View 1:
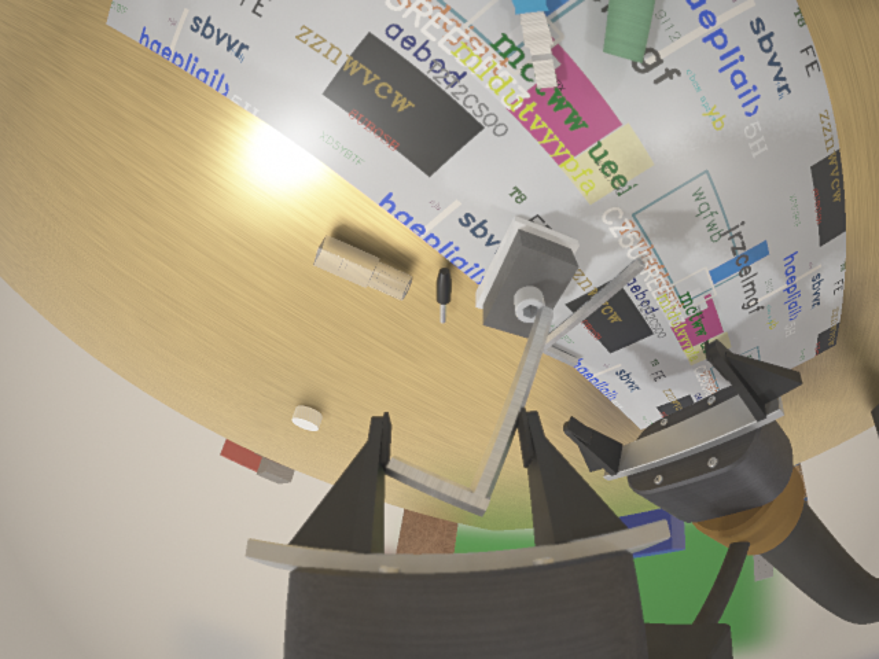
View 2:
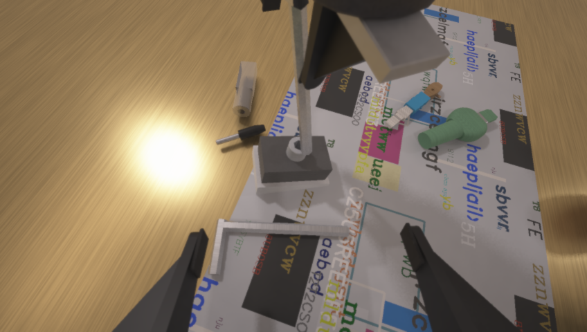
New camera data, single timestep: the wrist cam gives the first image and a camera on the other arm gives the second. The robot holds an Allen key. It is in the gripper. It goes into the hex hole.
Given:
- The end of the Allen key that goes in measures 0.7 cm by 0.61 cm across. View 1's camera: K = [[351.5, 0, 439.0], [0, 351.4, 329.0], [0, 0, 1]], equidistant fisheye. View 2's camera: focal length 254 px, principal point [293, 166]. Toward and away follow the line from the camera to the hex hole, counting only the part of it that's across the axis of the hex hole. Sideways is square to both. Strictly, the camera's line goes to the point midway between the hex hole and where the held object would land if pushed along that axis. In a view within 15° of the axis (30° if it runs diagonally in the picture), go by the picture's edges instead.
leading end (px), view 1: [546, 311]
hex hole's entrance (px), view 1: [530, 311]
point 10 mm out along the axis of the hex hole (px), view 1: [533, 327]
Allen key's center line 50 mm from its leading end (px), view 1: [510, 415]
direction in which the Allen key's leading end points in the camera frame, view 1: [0.41, -0.72, 0.55]
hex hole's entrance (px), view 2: [299, 145]
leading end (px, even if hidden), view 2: [306, 151]
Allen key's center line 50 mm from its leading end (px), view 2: [301, 76]
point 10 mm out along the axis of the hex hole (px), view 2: [303, 136]
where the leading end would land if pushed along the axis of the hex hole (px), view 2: [306, 152]
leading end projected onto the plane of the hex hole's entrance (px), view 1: [545, 309]
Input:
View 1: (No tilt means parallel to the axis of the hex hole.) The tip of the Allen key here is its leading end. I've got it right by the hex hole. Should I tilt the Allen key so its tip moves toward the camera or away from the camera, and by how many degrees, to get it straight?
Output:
Tip away from the camera, 3.7°
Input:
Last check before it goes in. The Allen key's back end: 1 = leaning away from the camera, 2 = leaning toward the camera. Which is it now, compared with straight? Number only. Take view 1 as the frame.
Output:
1
